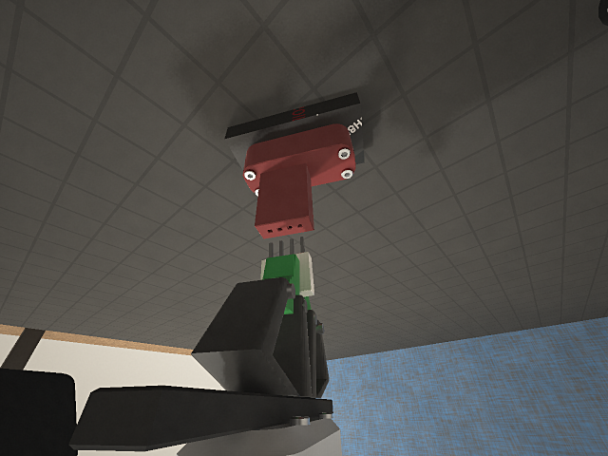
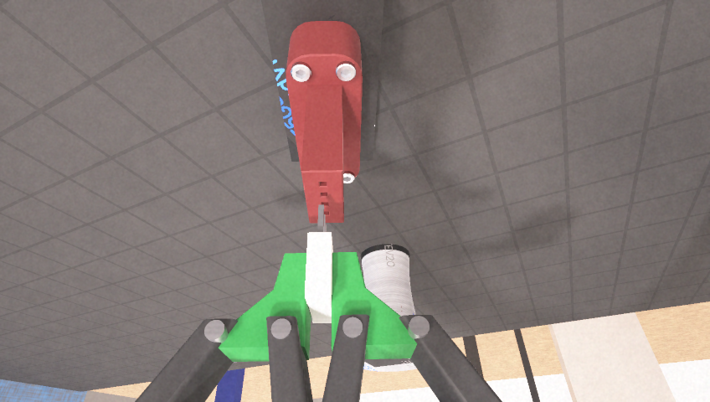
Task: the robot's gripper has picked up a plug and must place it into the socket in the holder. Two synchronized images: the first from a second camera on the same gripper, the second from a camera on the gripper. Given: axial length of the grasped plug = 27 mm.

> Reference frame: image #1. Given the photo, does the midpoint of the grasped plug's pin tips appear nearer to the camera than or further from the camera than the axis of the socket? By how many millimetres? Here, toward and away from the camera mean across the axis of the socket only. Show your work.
Image #1: leading end at (286, 240), socket at (284, 228)
Image #2: leading end at (323, 220), socket at (324, 199)
Let g be the gap along the axis, d the offset away from image #1's camera, and s the offset to the right in image #1
s ≈ 0.8 mm
In image #1 it looks 5.6 mm out along the axis: 0.81 g + 0.59 d = 5.6
In image #2 it looks -0.2 mm across the axis (right is positive): -0.97 d - 0.25 s = -0.2
Solving: g = 6.9 mm, d = 0.0 mm
Final answer: 0.0 mm
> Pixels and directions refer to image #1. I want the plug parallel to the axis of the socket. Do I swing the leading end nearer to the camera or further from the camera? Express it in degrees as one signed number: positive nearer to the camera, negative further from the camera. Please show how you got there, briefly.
If it were straight, the plug would be seen about 56° from end-on
It's seen about 56° from end-on
Its tail end leans 56 - 56 = 0°
Final answer: 0
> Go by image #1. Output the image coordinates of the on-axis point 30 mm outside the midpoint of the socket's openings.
(283, 287)
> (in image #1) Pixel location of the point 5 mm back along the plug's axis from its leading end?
(286, 249)
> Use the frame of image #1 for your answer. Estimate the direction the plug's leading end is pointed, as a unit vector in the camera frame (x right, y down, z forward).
[-0.06, -0.80, 0.60]
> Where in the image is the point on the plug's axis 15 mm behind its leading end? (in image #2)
(321, 267)
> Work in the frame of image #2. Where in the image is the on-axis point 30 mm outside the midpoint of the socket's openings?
(322, 293)
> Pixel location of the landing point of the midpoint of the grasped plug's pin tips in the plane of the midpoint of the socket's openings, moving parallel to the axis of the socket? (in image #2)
(323, 201)
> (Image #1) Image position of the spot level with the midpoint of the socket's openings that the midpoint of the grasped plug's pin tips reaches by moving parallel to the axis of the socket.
(286, 228)
